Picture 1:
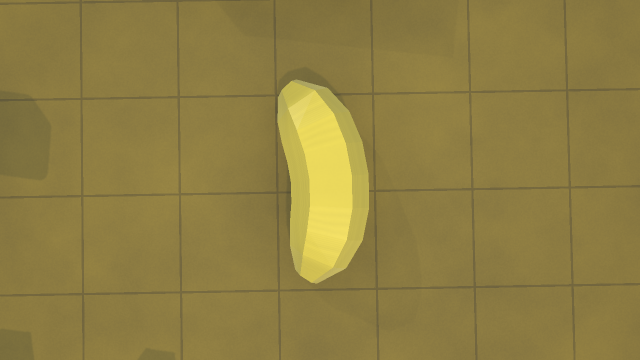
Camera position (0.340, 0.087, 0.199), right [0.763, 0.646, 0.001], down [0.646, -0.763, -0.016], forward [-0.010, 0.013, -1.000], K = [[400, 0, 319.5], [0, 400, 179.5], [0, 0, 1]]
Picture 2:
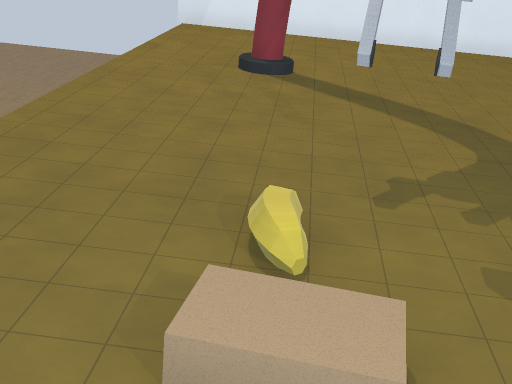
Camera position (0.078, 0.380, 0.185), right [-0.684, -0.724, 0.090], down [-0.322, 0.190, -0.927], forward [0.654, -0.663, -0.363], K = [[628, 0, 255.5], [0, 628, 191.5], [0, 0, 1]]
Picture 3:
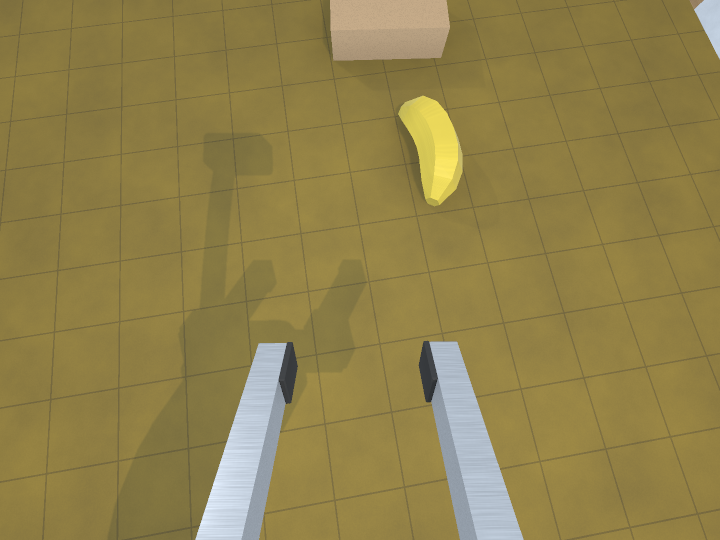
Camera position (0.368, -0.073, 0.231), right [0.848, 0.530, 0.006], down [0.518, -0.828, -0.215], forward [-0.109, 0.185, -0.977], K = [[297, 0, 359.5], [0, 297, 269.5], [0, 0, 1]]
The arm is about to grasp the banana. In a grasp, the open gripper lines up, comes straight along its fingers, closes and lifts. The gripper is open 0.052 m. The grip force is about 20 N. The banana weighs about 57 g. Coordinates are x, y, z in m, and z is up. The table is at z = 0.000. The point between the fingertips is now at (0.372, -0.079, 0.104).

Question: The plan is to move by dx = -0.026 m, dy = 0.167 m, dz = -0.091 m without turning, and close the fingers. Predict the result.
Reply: It's held firmly, and lifts cleanly.
